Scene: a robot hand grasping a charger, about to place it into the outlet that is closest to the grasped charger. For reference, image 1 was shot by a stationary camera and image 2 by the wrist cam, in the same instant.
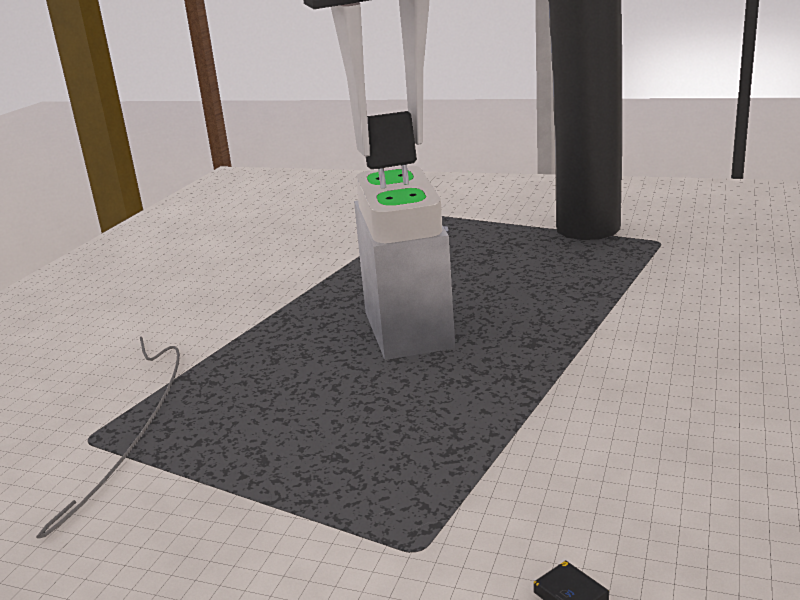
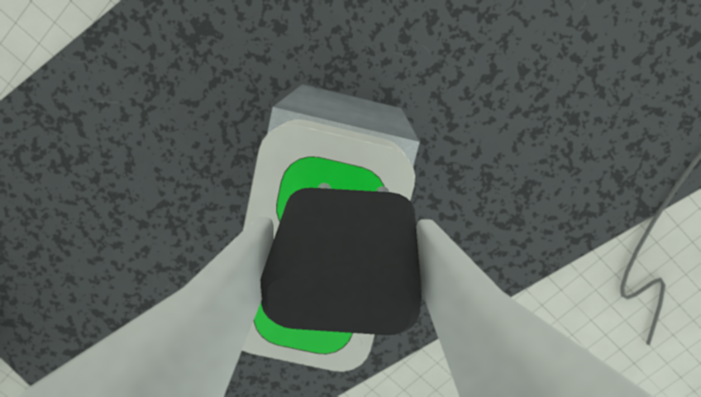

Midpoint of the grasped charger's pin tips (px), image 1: (395, 186)
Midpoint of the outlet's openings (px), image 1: (401, 196)
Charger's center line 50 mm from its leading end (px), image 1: (386, 120)
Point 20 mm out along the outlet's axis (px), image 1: (399, 172)
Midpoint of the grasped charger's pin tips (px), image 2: (353, 189)
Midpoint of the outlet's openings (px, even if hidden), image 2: (331, 203)
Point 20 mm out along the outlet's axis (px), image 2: (328, 218)
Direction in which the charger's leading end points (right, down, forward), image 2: [0.06, -0.51, 0.86]
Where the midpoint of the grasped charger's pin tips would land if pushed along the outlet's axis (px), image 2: (353, 182)
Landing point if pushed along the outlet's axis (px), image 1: (396, 202)

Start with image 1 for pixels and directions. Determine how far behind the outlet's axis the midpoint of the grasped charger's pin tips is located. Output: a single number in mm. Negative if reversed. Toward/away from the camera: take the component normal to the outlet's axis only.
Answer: -10.2

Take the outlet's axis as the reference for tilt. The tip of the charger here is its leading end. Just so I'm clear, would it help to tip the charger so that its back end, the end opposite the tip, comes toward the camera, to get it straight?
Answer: Yes

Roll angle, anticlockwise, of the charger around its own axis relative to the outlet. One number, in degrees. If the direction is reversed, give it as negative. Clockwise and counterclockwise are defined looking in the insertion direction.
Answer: 11

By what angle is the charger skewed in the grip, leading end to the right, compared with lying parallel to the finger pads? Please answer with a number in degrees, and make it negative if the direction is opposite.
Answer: -4

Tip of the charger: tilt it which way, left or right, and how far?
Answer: 4° to the left

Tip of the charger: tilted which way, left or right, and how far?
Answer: 4° to the right

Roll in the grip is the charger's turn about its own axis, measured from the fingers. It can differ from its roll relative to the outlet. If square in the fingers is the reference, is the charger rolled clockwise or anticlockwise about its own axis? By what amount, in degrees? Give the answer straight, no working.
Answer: 0°

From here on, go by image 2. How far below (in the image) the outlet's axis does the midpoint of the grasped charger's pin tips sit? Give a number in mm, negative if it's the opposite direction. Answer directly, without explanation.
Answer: -7.6

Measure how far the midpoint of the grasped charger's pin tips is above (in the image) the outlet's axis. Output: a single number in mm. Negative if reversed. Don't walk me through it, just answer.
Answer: 7.6
